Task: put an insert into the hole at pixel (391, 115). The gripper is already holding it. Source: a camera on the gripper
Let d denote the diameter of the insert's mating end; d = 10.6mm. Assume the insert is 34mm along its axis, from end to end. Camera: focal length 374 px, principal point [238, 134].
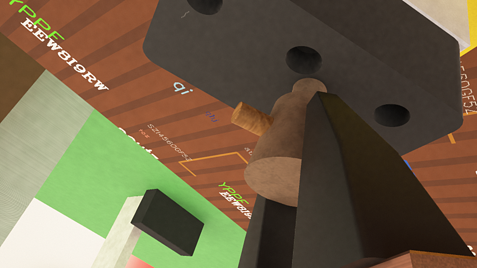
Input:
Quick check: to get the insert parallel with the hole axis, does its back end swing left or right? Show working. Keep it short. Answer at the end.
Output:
Tip at [309, 89]
30 mm back along its center line: [295, 171]
If it were straight, that would be at [289, 168]
The difference has a component of 6.6 px right
At about 3.73 px/mm, that's 6.6 / 3.73 = 1.8 mm
Its back end leans asin(1.8 / 30) = 3° that way, so its tip points left
So: left
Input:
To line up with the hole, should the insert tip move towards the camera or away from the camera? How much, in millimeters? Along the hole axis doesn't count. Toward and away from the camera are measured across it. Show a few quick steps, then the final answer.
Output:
Tip at [309, 89], hole at [391, 115]
Gap along the axis ≈ 0.5 mm
Pushed straight in, it lands at [310, 88]
Its miss has a component of 16.4 px towards the camera
Scale that way ≈ 2.17 px/mm
Offset = 16.4 / 2.17 = 7.6 mm
So: 7.6 mm away
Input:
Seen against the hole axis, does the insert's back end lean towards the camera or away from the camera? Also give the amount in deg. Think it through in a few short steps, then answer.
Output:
Tip at [309, 89]
30 mm back along its center line: [295, 171]
If it were straight, that would be at [289, 168]
The difference has a component of 1.3 px away from the camera
At about 1.95 px/mm, that's 1.3 / 1.95 = 0.7 mm
Its back end leans asin(0.7 / 30) = 1° that way, so its tip points towards the camera
So: 1° away
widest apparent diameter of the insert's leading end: 32 px
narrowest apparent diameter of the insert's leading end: 22 px
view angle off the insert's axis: 48°
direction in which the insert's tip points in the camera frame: [0.23, -0.80, 0.55]
